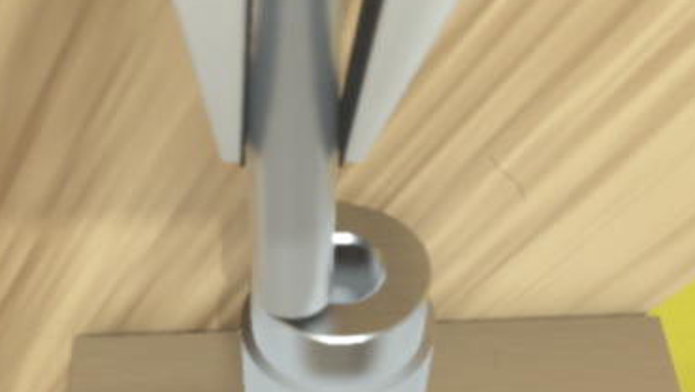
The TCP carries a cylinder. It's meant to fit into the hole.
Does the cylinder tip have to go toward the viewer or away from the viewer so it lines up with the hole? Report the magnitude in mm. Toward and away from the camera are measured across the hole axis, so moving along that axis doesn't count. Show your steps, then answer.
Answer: Leading end at (292, 290), hole at (340, 268)
Gap along the axis ≈ 1.2 mm
Pushed straight in, it lands at (292, 295)
Its miss has a component of 27.5 px toward the viewer
Scale that way ≈ 5.01 px/mm
Offset = 27.5 / 5.01 = 5.5 mm
Answer: 5.5 mm away
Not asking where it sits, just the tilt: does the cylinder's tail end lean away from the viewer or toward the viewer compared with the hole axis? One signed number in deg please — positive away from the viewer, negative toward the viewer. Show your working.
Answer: If it were straight, the cylinder would be seen about 41° from end-on
It's seen about 47° from end-on
Its tail end leans 47 - 41 = 6° away from the viewer, so its leading end points toward the viewer
Answer: 6
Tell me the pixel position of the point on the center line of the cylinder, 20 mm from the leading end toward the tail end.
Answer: (292, 180)
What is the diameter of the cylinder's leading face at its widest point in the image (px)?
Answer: 79
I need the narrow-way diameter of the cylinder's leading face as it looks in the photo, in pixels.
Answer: 54
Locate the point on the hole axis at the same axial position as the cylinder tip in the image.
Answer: (340, 263)
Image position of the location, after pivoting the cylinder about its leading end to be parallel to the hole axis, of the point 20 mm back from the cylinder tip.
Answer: (291, 192)
